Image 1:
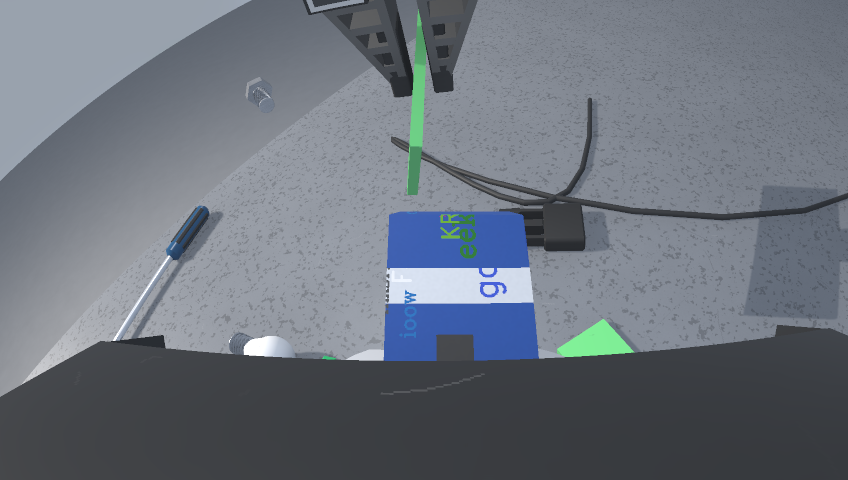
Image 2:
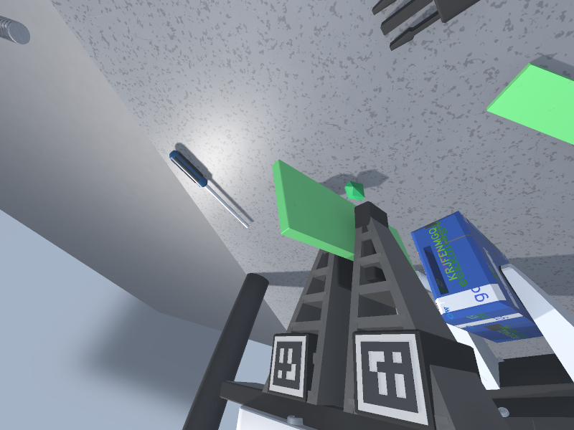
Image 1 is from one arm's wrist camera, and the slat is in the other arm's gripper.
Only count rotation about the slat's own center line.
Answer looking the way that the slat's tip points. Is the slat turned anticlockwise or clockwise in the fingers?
anticlockwise

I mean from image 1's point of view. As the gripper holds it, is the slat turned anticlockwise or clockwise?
clockwise

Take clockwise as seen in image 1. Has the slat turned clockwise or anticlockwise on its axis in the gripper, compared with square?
clockwise

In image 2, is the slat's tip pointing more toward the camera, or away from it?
away
